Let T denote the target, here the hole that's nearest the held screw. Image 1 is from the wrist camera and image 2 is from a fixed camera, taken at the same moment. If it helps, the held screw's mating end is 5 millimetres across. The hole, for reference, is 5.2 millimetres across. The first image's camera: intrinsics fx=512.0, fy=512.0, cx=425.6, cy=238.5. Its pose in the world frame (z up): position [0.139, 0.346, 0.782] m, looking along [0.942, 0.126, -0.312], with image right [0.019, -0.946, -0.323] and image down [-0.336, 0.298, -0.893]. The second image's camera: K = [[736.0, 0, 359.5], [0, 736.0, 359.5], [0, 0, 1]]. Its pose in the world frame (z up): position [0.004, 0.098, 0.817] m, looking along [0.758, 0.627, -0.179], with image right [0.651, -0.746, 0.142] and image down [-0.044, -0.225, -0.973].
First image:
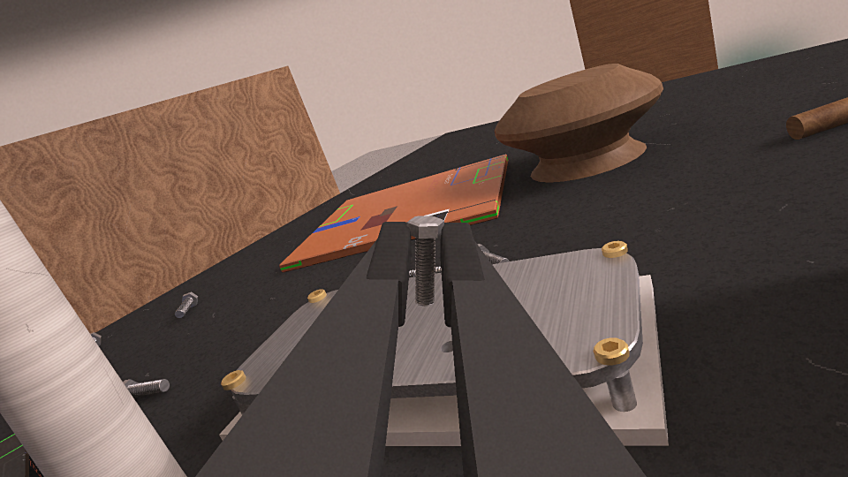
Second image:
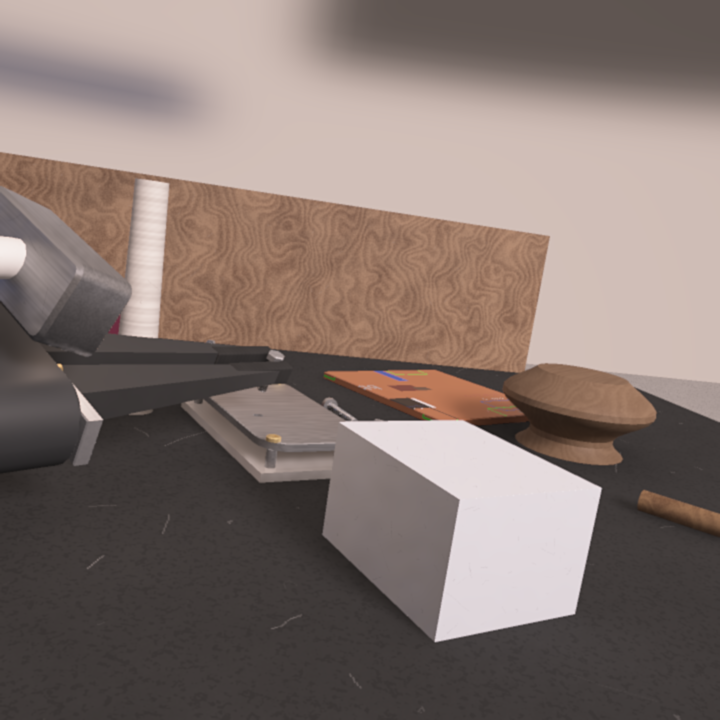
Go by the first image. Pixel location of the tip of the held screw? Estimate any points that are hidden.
(424, 302)

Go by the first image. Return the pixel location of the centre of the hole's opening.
(450, 346)

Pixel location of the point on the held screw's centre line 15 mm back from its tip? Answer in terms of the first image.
(425, 245)

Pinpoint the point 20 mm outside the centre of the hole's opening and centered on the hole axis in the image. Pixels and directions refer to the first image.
(424, 277)

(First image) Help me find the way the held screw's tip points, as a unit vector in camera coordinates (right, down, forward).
[-0.01, 0.95, 0.31]

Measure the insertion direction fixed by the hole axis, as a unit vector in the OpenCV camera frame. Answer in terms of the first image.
[0.32, 0.89, 0.31]

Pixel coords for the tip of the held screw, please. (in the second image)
(261, 389)

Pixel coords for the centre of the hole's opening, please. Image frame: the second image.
(258, 415)

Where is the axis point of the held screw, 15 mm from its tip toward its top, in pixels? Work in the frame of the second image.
(272, 365)

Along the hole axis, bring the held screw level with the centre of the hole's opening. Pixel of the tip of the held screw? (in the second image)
(258, 413)

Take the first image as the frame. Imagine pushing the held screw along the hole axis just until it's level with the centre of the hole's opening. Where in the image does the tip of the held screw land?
(440, 343)

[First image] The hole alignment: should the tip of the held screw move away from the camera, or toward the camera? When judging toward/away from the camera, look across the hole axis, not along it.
Toward

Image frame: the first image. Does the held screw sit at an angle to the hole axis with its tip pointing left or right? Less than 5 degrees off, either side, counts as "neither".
Left

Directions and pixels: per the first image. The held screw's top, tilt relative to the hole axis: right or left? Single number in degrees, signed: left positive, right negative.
-20

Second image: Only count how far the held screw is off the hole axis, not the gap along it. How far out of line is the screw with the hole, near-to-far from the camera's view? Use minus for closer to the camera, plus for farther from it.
+3.8 mm
